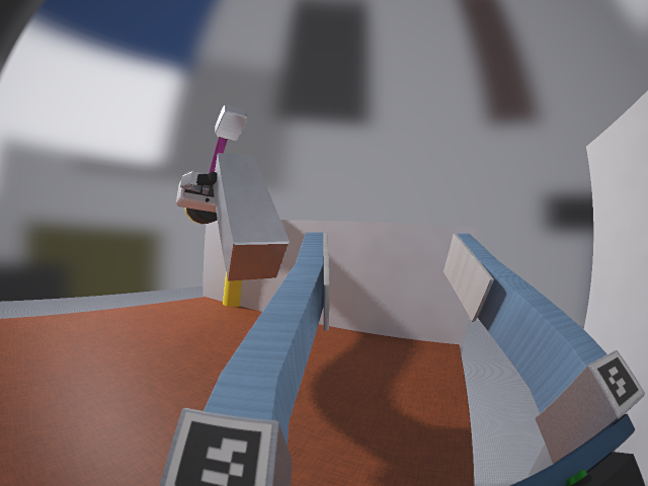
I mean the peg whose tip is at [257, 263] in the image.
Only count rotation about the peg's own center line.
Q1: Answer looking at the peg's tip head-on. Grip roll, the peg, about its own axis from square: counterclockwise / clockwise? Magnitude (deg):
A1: Counterclockwise, 10°
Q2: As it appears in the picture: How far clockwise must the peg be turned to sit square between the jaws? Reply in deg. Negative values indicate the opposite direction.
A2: 10
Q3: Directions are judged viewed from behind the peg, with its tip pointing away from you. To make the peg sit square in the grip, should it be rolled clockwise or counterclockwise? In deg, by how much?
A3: Counterclockwise, 10°
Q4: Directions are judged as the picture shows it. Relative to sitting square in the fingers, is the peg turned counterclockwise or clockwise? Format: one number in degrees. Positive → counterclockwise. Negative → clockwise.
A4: 10
